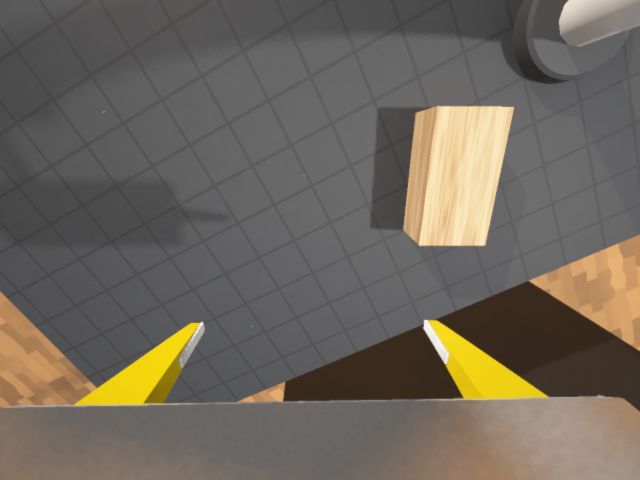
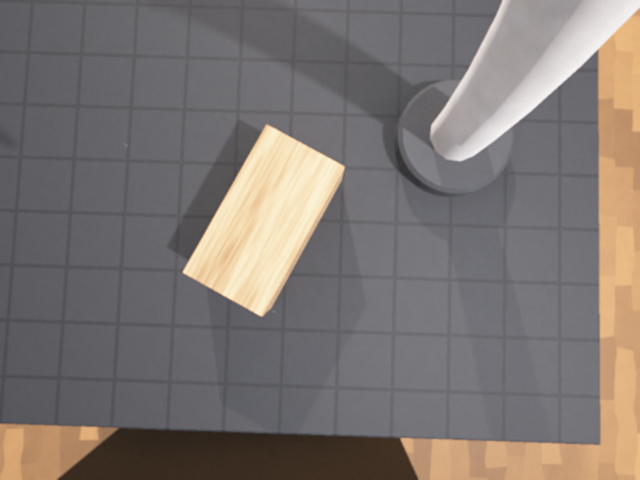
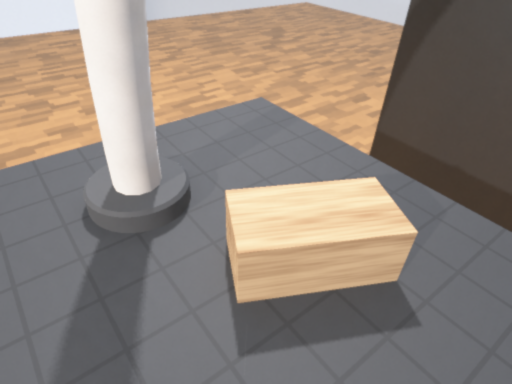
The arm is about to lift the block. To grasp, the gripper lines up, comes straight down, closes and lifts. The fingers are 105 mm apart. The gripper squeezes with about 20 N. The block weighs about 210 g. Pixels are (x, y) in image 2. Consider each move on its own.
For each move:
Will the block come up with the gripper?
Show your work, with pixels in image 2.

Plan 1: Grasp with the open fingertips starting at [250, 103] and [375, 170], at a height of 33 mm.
Way in: clear.
Between the pads: nothing. They close 9 mm to the side of it.
Answer: No

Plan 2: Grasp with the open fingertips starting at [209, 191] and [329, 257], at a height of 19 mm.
Way in: clear.
The fingers overlap it by 30 mm from their tips.
Width at the pads: 61 mm
Once gripped, the pads press on it head-on.
Weight: about 210 g
Center of mass: [269, 222], 1 mm horizontally from the middle of where it's gripped
The pads can hold that.
Answer: Yes

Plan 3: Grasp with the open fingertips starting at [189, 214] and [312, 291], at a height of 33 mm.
Way in: clear.
The fingers overlap it by 16 mm from their tips.
Width at the pads: 61 mm
Once gripped, the pads press on it head-on.
Weight: about 210 g
Center of mass: [269, 222], 26 mm horizontally from the middle of where it's gripped
The pads can hold that.
Answer: Yes

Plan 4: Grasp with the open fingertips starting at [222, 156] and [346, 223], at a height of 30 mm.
Way in: clear.
The fingers overlap it by 19 mm from their tips.
Width at the pads: 61 mm
Once gripped, the pads press on it head-on.
Weight: about 210 g
Center of mass: [269, 222], 27 mm horizontally from the middle of where it's gripped
The pads can hold that.
Answer: Yes

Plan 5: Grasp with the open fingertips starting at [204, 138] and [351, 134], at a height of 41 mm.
Way in: clear.
The fingers overlap it by 8 mm from their tips.
They meet a corner or a slope.
That's too steep for friction to hold.
Answer: No

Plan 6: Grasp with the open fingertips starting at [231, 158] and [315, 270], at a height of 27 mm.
Way in: clear.
The fingers overlap it by 22 mm from their tips.
Width at the pads: 69 mm
Once gripped, the pads press on it about 25° from head-on.
Weight: about 210 g
Center of mass: [269, 222], 7 mm horizontally from the middle of where it's gripped
The pads can hold that.
Answer: Yes
